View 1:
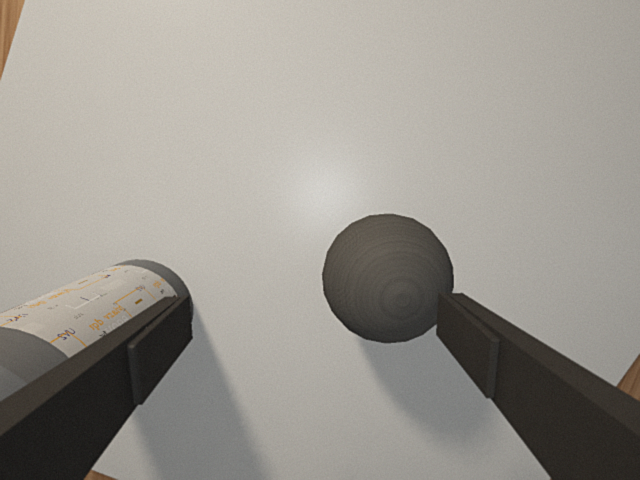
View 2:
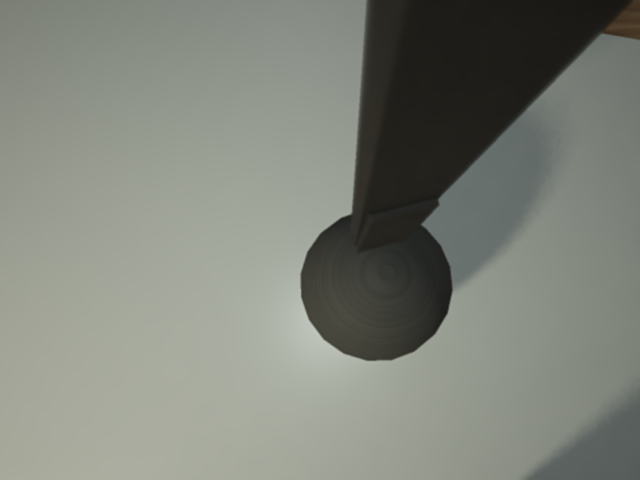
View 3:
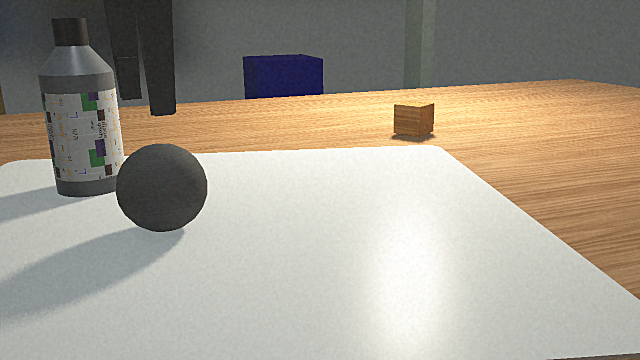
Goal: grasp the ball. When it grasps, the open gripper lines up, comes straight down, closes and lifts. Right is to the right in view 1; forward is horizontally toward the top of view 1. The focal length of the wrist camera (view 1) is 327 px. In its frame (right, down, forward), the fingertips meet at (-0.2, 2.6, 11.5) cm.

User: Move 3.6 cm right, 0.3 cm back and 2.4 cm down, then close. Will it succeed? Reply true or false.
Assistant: false

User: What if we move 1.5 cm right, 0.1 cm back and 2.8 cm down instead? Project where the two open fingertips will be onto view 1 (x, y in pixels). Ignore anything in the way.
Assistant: (250, 292) and (447, 289)

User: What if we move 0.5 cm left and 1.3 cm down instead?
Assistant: (191, 302) and (410, 299)
